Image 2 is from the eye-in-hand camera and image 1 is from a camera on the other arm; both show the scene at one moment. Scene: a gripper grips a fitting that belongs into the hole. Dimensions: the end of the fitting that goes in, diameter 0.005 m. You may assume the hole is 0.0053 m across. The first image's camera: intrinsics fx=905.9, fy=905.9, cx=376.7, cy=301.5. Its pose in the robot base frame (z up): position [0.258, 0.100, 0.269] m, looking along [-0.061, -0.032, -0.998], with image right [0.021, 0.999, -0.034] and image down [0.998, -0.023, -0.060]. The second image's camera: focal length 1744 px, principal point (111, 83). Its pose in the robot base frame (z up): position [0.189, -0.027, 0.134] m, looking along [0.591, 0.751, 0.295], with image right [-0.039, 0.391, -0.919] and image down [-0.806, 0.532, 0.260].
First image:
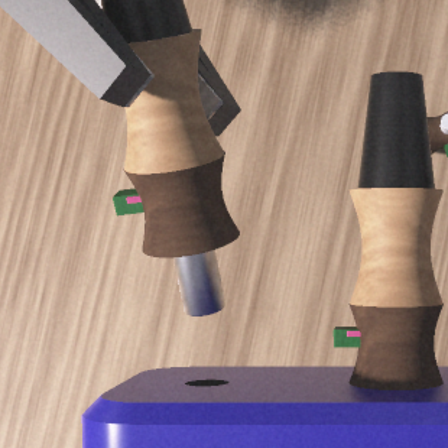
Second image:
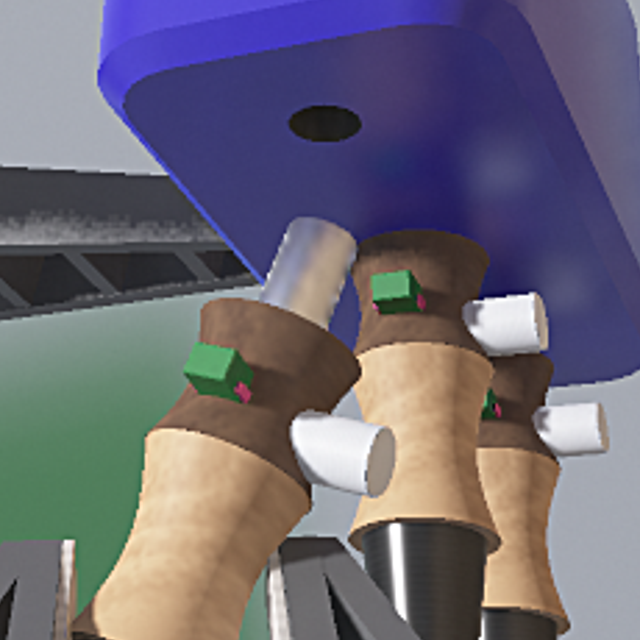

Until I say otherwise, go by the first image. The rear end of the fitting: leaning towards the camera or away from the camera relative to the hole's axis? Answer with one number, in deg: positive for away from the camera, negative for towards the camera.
-17
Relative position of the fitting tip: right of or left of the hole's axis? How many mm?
left, 0.1 mm
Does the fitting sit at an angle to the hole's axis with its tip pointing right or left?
right
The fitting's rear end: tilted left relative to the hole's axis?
yes
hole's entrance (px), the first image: (207, 382)
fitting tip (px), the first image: (205, 308)
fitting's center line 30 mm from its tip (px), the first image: (153, 57)
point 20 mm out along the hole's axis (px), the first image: (205, 219)
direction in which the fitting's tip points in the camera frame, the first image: [0.12, 0.92, 0.37]
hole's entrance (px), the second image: (324, 124)
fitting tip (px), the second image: (324, 235)
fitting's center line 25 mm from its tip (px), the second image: (189, 566)
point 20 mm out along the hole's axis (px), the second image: (323, 382)
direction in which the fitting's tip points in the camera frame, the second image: [0.40, -0.79, 0.47]
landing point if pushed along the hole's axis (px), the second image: (324, 123)
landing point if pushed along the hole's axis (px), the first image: (206, 382)
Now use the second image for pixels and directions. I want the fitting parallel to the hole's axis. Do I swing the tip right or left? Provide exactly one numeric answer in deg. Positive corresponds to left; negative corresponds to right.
19
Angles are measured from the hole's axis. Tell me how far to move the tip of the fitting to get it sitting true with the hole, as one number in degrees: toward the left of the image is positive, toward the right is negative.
19°
